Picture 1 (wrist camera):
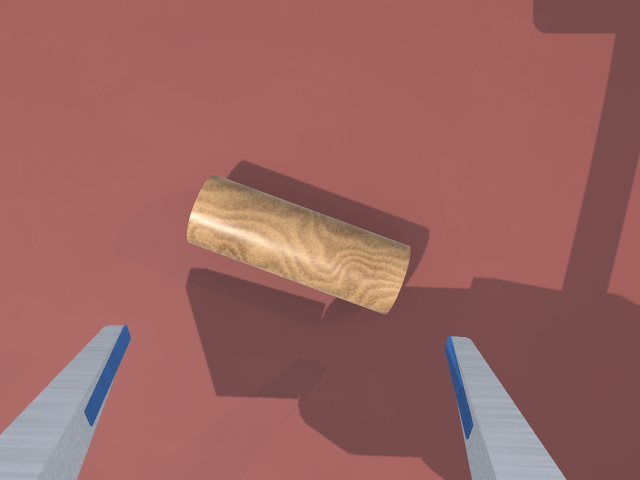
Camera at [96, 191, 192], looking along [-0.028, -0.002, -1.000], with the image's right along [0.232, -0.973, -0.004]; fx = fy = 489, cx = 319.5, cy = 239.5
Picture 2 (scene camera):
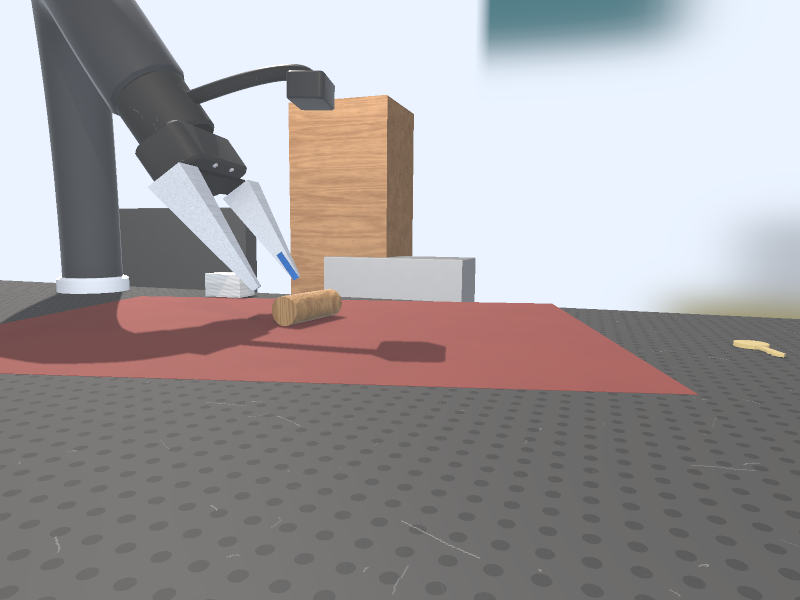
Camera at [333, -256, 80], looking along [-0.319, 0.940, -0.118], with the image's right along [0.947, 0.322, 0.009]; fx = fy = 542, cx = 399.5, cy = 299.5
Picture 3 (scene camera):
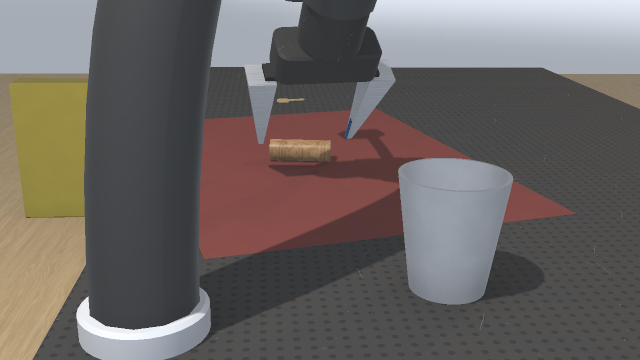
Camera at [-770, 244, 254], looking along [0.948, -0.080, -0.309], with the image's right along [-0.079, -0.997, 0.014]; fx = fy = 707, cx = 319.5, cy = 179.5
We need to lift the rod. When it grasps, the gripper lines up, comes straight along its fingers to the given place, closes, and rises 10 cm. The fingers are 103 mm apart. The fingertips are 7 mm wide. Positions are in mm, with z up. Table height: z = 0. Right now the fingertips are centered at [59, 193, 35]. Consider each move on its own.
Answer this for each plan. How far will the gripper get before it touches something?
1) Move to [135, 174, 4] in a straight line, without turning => About 37 mm
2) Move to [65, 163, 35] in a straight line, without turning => All the way
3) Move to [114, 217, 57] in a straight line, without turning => All the way
